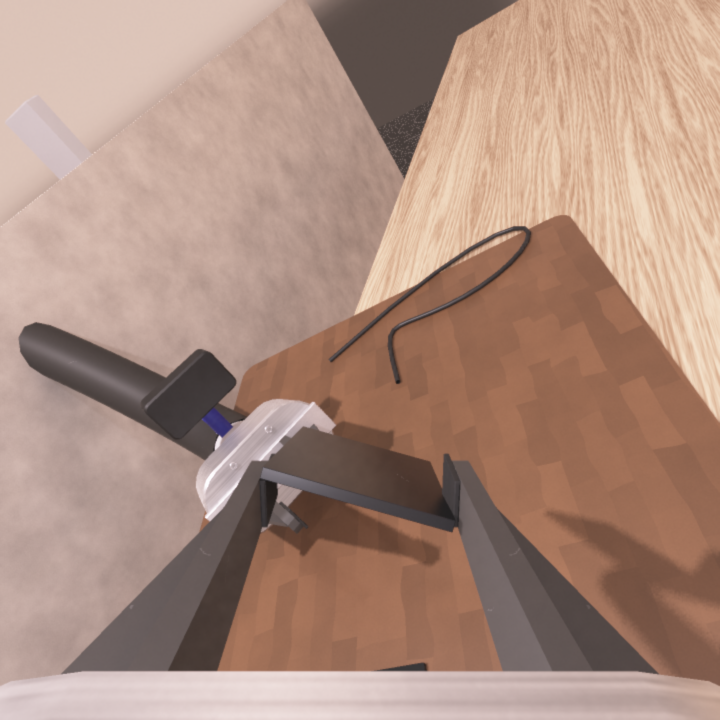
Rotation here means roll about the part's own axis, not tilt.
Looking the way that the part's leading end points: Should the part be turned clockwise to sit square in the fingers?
no

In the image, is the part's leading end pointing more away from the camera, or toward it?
away
